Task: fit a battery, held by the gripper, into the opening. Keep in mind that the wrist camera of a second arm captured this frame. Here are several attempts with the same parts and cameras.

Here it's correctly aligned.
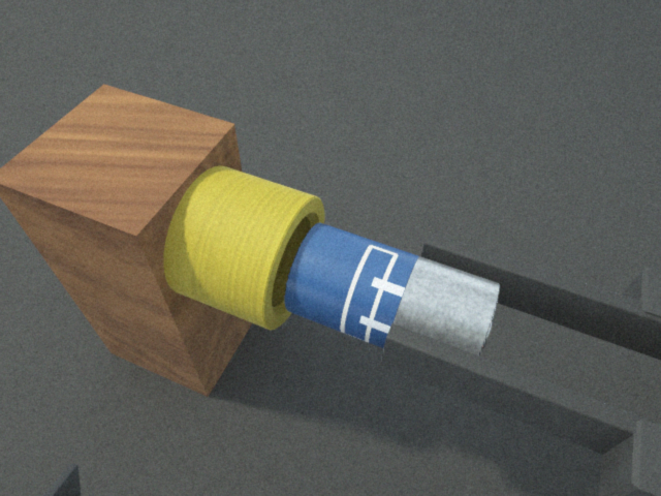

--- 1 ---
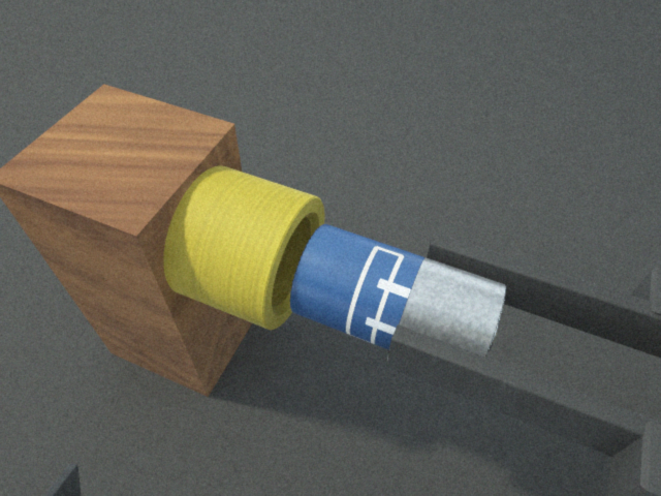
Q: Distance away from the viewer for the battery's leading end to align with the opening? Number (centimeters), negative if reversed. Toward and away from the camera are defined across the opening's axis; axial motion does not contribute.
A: -0.01

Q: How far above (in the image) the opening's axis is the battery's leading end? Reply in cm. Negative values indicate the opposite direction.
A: 0.02

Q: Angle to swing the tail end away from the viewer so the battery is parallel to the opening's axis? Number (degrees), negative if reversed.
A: 0.2
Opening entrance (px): [297, 264]
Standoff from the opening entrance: 0.38 cm

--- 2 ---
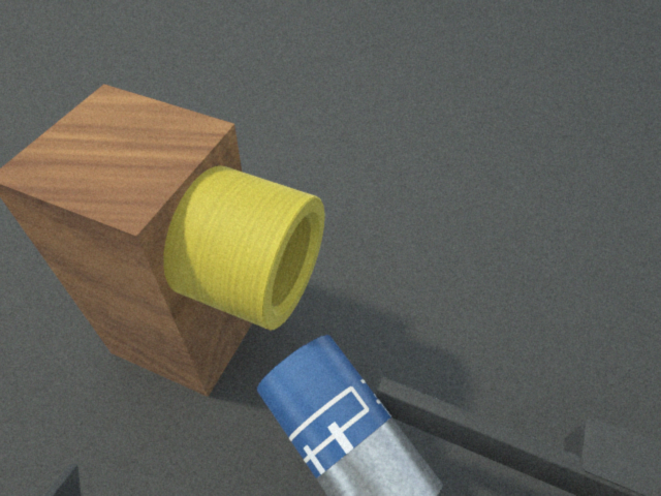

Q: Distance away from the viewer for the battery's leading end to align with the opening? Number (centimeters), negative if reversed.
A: -1.24

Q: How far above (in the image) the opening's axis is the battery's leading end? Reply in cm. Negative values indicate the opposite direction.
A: -2.61

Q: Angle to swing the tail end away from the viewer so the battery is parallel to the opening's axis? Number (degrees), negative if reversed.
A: 2.9
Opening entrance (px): [297, 264]
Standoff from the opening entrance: 0.65 cm

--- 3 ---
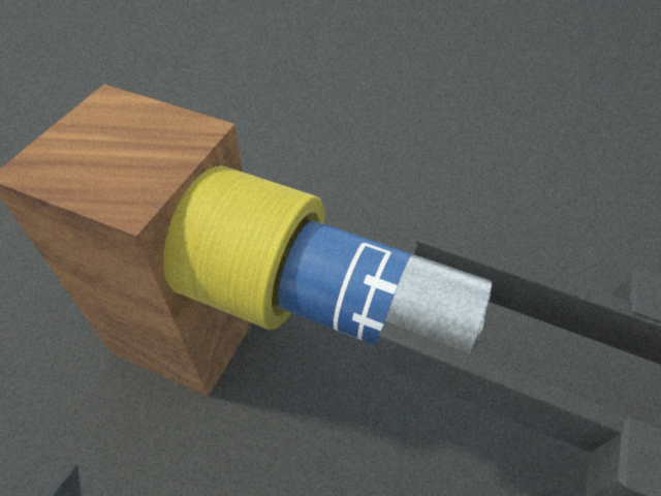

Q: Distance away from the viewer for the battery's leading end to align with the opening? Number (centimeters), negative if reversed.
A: 0.00

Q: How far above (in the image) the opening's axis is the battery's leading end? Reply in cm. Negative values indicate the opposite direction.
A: 0.00

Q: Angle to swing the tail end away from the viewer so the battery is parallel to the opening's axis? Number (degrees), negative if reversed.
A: 0.0
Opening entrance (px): [297, 264]
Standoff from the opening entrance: 0.04 cm

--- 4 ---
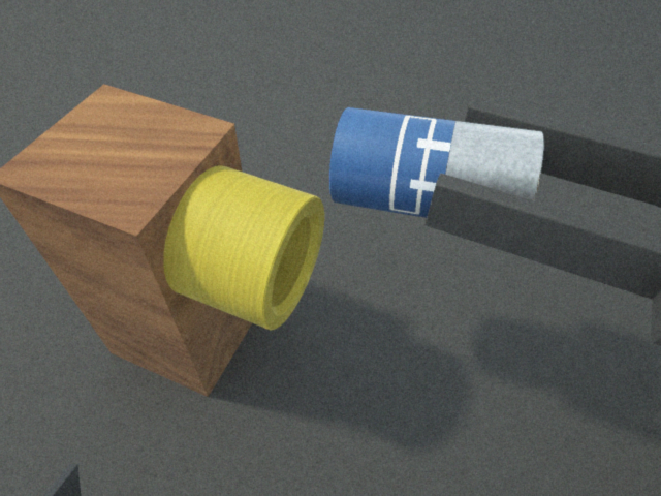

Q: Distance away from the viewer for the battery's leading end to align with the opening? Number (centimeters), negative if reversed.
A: -0.13

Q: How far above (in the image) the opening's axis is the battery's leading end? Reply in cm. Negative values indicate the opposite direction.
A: 3.22

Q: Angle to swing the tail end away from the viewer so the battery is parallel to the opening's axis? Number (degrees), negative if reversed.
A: -1.8
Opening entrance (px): [297, 264]
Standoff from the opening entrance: 0.19 cm

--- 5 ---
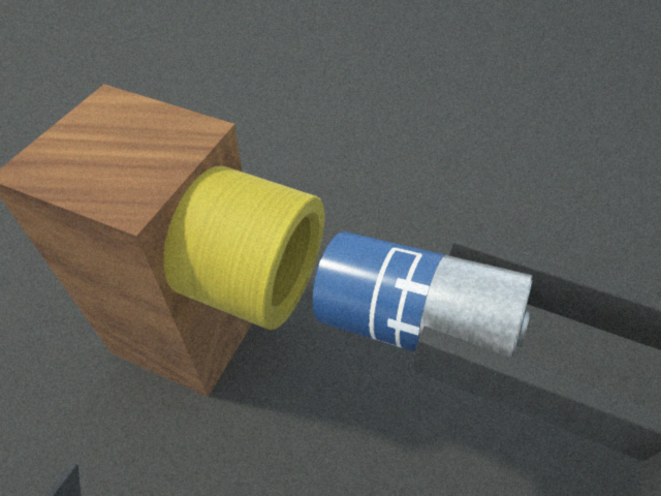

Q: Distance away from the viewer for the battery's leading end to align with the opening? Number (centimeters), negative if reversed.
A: -0.25

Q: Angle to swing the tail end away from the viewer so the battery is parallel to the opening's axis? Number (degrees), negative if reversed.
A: 9.3
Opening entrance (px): [297, 264]
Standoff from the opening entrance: 1.04 cm

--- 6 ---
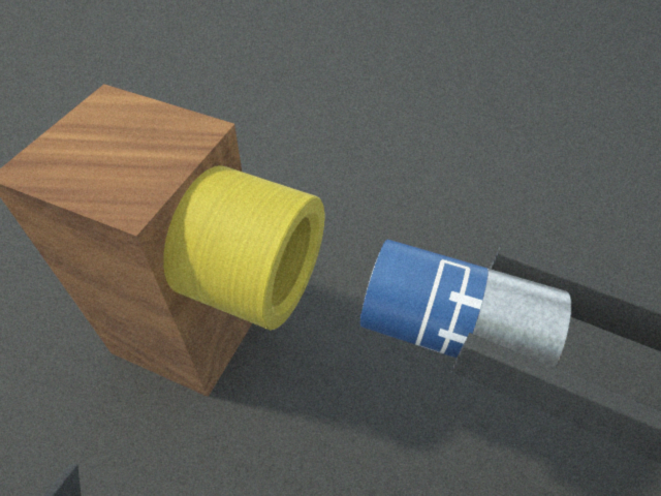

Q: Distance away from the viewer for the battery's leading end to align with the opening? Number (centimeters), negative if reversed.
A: -0.90

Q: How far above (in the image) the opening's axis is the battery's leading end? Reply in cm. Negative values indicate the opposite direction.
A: 0.25

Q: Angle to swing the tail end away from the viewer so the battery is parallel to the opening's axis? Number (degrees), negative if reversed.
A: -1.6
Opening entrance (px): [297, 264]
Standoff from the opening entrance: 2.06 cm

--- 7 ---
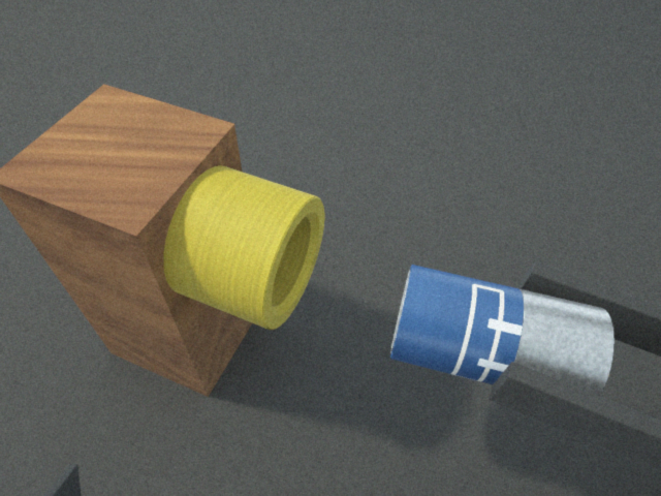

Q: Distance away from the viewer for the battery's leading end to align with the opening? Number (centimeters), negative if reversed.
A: -0.38

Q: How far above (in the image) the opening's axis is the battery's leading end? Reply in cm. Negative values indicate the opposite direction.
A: -0.23

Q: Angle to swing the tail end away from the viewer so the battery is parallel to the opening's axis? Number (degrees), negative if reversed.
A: -4.7
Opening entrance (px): [297, 264]
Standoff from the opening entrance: 3.07 cm
